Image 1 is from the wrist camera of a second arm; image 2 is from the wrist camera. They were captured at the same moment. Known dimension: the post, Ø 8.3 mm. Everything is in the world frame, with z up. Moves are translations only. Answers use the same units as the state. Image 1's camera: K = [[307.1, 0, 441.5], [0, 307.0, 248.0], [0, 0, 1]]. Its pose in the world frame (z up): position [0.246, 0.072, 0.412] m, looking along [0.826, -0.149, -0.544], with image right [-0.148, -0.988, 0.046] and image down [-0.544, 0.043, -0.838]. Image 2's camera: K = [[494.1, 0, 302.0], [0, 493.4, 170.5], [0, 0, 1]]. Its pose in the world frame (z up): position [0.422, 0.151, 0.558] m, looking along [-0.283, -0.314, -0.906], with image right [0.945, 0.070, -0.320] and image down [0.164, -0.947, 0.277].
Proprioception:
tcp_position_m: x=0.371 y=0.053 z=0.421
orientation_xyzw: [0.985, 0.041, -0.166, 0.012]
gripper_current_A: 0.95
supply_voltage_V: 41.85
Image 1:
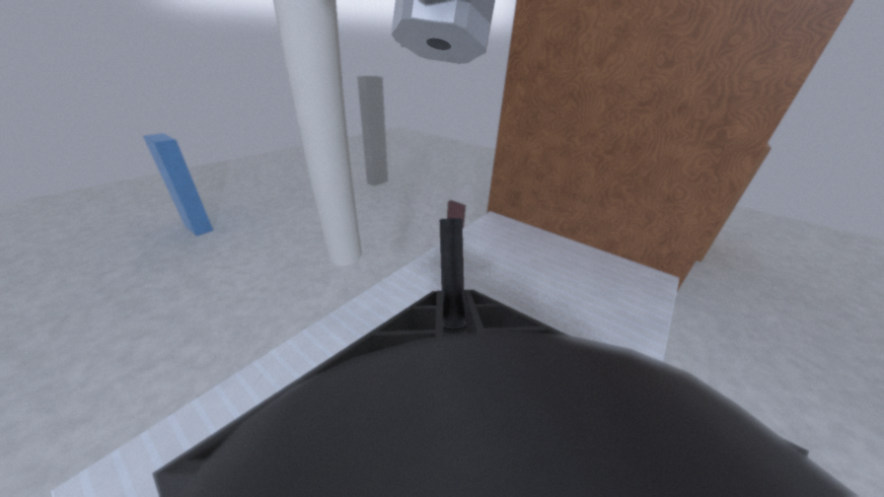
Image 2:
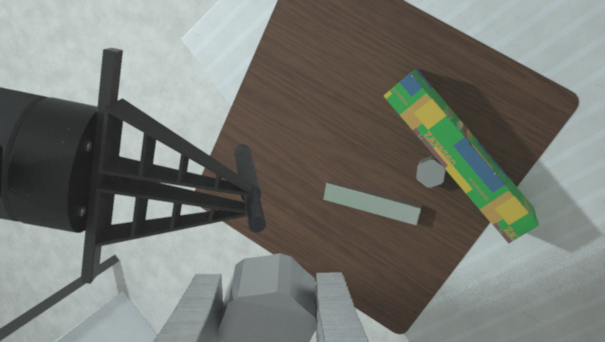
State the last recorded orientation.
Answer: [0.985, 0.041, -0.166, 0.012]
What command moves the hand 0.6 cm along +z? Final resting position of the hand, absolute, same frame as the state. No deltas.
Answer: x=0.371 y=0.053 z=0.427
